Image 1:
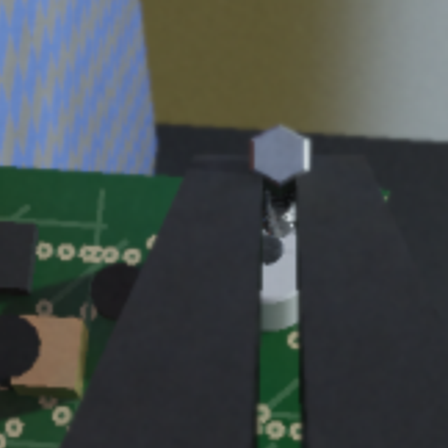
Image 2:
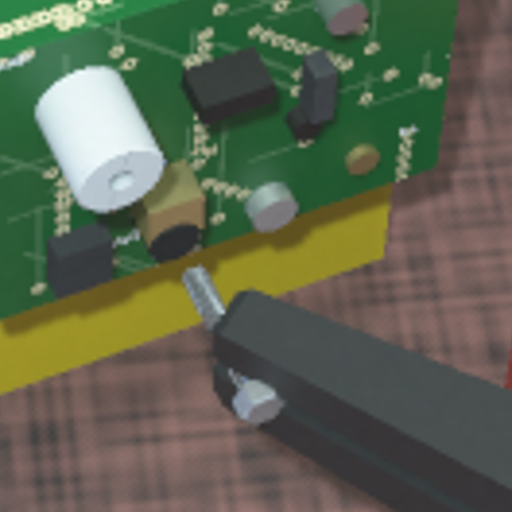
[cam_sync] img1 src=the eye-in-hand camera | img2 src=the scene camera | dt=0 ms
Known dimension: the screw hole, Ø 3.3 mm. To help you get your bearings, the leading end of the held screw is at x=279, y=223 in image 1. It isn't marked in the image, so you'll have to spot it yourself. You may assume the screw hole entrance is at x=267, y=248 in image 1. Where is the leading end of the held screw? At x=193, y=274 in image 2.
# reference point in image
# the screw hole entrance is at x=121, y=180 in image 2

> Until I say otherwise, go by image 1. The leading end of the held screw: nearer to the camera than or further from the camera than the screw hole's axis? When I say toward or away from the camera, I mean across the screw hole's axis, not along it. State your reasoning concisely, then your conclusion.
Image 1: tip at x=279, y=223, screw hole at x=267, y=248
Image 2: tip at x=193, y=274, screw hole at x=121, y=180
Let g be the gap along the axis, d the offset away from image 1's camera, and s the offset to the right in image 1
s ≈ 1.2 mm
In image 1 it looks 2.3 mm out along the axis: 0.28 g + 0.96 d - 0.01 s = 2.3
In image 2 it looks 12.7 mm out along the axis: 0.84 g - 0.11 d - 0.52 s = 12.7
Solving: g = 15.6 mm, d = -2.1 mm
Answer: Nearer
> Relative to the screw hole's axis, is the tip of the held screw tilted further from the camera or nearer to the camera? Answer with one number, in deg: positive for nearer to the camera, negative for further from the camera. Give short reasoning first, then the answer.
Tip at x=279, y=223
10 mm back along its center line: x=279, y=188
If it were straight, that would be at x=279, y=188
The difference has a component of 0.0 px further from the camera
At about 11.1 px/mm, that's 0.0 / 11.1 = 0.0 mm
Its rear end leans asin(0.0 / 10) = 0° that way
Answer: 0
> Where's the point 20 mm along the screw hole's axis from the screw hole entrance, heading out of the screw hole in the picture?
x=265, y=185
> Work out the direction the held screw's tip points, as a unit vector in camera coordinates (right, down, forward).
[0.00, 0.37, 0.93]
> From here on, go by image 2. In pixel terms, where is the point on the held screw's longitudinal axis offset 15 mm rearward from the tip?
x=250, y=382
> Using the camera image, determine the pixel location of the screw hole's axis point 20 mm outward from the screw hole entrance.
x=193, y=319
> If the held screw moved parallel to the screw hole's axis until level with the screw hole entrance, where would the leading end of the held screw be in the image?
x=137, y=168
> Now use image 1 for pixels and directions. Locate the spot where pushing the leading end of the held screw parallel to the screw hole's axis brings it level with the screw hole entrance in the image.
x=279, y=268
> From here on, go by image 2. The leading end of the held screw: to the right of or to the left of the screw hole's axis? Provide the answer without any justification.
Right
